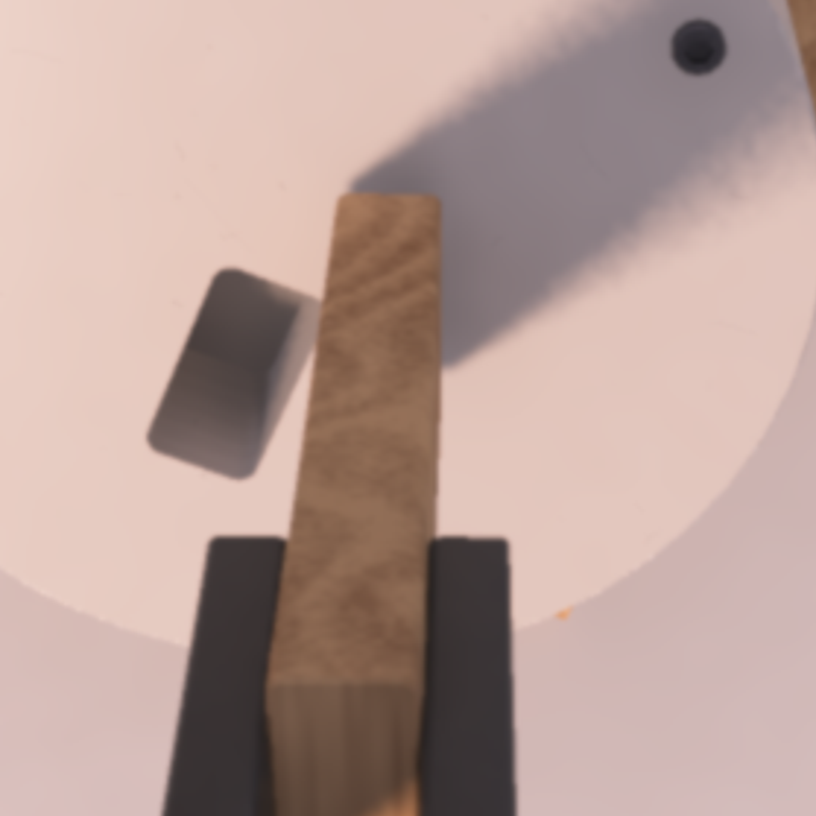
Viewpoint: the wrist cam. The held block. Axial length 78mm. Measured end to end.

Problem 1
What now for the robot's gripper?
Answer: Tilt the held block's rear end 4 degrees away from the viewer, pivoting on its leading end. Turn it 23 degrees clockwise, as seen from its rear end. Shift the held block 1.4 cm to the left and 1.3 cm away from the viewer. Then guide it straight in.
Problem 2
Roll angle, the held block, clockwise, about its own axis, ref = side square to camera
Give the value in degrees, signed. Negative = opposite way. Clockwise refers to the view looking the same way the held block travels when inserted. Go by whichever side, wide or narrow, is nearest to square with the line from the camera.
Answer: -5
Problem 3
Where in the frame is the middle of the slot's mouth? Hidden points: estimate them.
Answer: [235, 377]
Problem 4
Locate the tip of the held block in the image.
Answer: [390, 296]
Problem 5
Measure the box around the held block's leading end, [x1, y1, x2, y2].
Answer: [335, 192, 442, 396]
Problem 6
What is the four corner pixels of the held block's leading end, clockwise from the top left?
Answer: [335, 192], [441, 192], [442, 396], [342, 395]
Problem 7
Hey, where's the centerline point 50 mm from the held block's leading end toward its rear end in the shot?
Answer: [365, 581]
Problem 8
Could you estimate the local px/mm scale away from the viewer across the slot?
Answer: 8.2
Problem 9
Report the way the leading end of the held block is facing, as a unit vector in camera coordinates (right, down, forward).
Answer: [-0.01, -0.52, 0.85]
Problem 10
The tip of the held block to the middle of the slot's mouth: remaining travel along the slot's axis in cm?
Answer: 0.2 cm
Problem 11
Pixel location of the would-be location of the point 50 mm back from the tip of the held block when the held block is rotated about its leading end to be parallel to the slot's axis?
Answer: [362, 613]
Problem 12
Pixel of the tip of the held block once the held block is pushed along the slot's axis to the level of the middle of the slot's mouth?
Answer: [391, 285]
